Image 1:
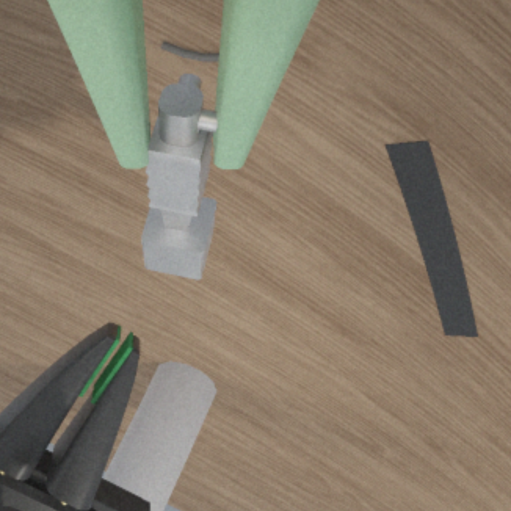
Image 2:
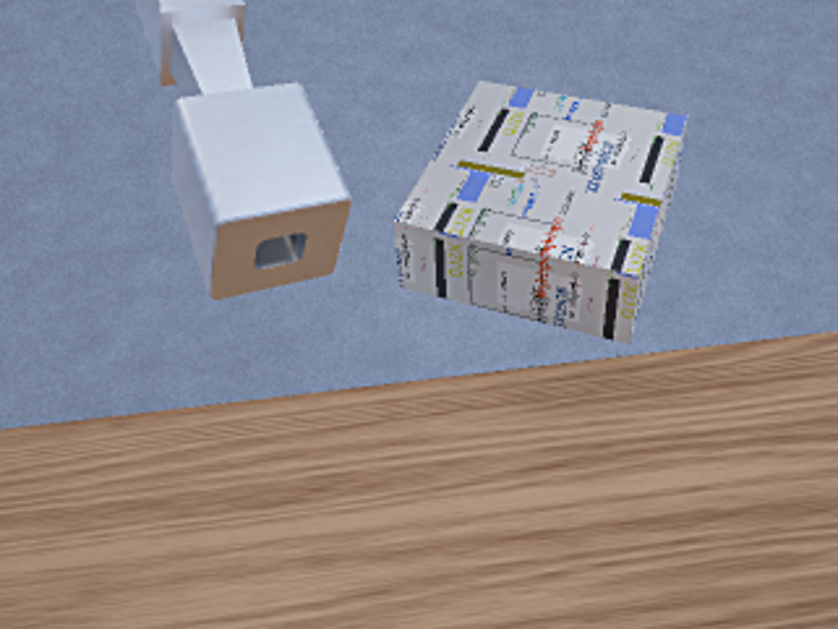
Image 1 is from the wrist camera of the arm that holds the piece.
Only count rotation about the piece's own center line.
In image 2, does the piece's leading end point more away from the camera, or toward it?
Toward

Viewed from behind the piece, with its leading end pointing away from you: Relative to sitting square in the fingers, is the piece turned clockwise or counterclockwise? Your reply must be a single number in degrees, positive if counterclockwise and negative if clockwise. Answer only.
-13

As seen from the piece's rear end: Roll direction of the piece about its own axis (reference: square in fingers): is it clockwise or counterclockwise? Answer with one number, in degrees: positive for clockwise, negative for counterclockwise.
13

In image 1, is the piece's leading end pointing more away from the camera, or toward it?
Away
